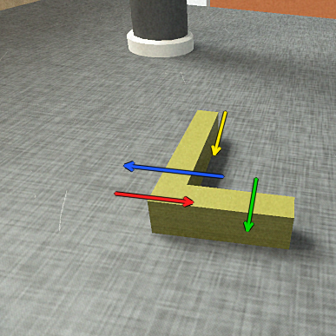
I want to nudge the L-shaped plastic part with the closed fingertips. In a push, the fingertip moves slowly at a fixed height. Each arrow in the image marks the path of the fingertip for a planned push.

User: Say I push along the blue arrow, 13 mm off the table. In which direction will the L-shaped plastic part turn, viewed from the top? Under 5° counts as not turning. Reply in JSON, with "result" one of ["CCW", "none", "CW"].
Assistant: {"result": "CCW"}
